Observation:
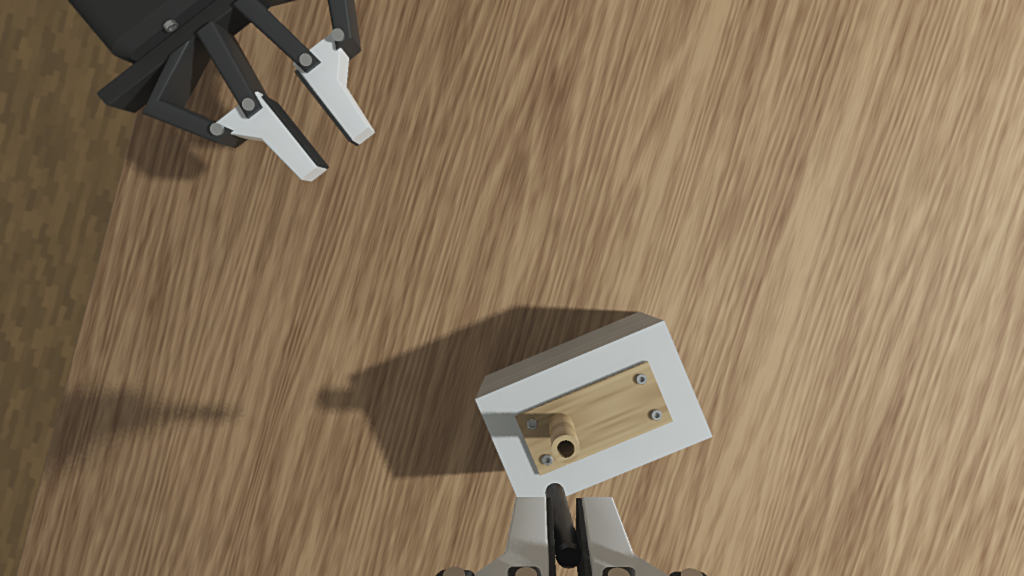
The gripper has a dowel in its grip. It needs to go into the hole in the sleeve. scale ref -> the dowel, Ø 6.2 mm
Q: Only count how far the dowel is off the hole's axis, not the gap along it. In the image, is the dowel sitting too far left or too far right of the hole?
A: Left
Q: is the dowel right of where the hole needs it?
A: no
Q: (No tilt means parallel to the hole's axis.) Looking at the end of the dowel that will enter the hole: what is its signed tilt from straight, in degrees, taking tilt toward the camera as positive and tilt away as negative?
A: -3.6°
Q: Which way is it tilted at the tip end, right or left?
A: left
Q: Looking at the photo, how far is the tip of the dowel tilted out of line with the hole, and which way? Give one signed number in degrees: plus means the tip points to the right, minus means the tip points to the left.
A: -2.0°
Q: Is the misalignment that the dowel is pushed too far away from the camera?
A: Yes
